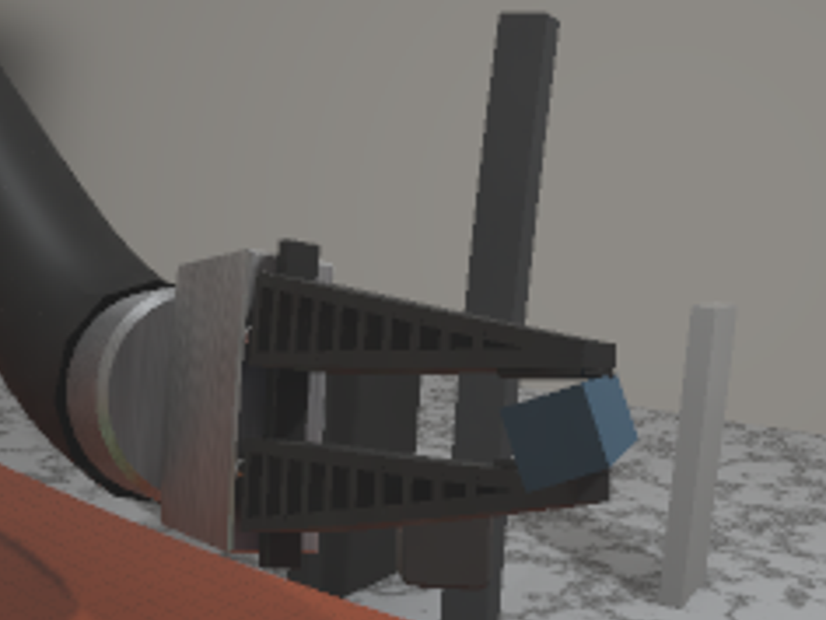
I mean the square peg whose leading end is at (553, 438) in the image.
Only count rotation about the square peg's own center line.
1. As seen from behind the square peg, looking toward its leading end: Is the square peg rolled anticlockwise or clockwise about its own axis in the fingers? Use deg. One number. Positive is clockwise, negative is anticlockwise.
19.7
